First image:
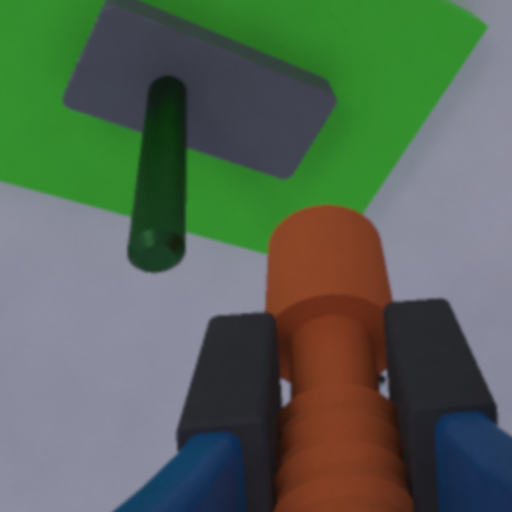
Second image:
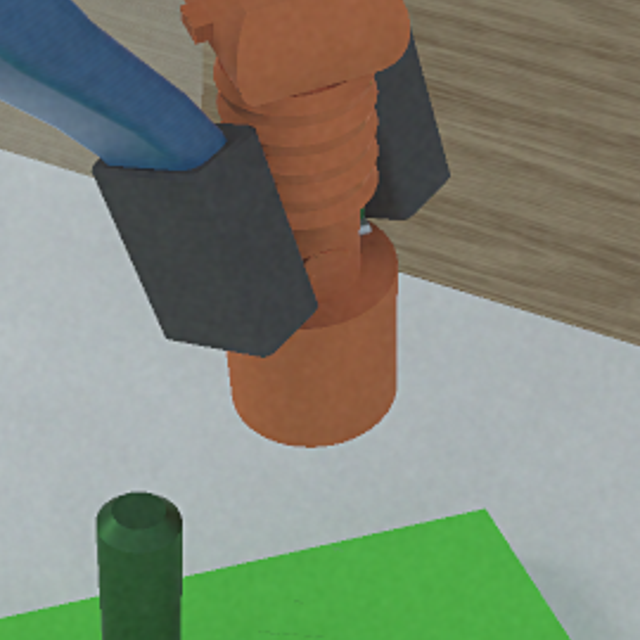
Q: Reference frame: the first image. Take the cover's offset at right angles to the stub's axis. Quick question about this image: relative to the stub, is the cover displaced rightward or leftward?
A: It's displaced rightward.

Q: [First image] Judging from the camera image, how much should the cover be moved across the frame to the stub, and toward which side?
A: 31.1 mm toward the left

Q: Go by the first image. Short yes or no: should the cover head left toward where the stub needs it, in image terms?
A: Yes

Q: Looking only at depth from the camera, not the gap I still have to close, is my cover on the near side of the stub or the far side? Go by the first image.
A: It's on the far side.

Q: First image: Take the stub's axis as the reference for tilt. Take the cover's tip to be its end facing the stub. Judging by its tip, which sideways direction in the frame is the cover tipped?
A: Right

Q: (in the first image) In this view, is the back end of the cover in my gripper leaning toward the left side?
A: Yes
